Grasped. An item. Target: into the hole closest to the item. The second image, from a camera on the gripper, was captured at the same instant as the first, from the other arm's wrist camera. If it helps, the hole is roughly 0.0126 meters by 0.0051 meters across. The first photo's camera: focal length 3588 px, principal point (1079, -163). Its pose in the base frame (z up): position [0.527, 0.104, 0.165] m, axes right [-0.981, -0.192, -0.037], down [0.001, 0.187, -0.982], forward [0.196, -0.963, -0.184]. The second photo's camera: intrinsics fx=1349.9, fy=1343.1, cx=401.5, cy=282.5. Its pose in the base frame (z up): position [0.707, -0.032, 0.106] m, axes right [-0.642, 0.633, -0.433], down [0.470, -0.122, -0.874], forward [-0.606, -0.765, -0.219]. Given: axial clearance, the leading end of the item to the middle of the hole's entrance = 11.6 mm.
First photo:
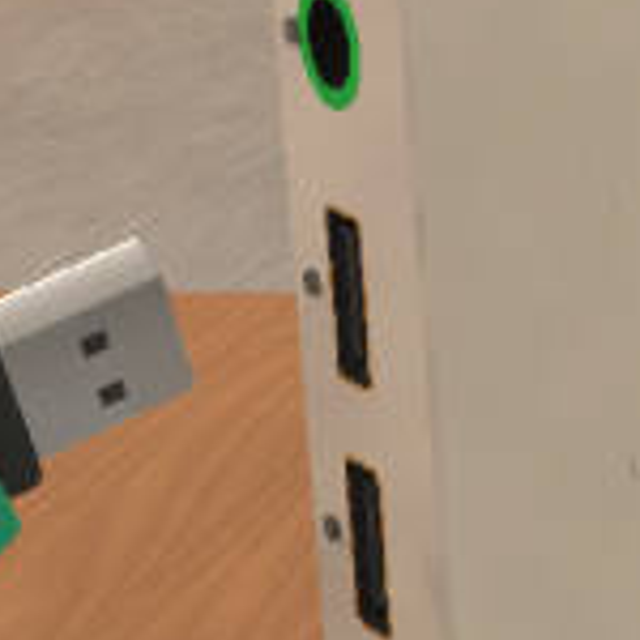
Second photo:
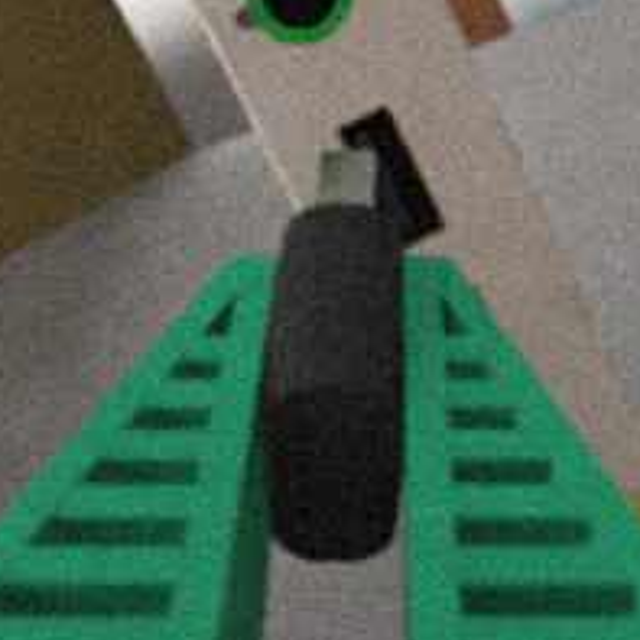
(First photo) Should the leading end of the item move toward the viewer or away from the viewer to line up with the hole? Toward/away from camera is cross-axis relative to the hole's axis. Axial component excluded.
Toward
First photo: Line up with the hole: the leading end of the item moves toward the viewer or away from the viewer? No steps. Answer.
Toward
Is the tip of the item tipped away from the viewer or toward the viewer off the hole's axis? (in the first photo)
Toward
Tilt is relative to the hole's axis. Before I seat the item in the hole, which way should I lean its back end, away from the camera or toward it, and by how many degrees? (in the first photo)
Toward the camera, by 16.0 degrees.
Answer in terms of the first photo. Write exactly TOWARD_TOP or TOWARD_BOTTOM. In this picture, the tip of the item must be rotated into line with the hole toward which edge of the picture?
TOWARD_BOTTOM
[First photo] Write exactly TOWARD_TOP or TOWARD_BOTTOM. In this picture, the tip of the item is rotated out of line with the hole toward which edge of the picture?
TOWARD_TOP
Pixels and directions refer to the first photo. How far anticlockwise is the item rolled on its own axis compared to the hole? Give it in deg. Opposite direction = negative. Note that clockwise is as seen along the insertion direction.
-25.3
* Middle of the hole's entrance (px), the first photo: (348, 298)
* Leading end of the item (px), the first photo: (169, 312)
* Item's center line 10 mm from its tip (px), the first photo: (32, 375)
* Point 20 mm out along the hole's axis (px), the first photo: (80, 363)
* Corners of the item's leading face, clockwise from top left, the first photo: (138, 235), (162, 275), (199, 388), (176, 348)
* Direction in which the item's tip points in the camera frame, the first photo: [0.85, -0.38, 0.37]
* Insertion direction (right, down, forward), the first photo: [0.78, -0.14, 0.60]
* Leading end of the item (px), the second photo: (348, 214)
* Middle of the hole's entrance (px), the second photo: (391, 178)
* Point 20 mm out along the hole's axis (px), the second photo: (405, 214)
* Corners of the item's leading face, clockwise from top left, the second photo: (319, 149), (375, 149), (375, 275), (323, 275)
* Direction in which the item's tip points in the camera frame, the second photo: [-0.01, -0.53, 0.85]
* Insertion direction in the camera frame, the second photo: [-0.06, -0.21, 0.97]
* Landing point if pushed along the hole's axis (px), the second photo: (345, 193)
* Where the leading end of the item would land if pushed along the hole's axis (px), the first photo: (320, 276)
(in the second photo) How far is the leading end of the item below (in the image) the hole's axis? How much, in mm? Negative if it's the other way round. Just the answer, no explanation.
1.3
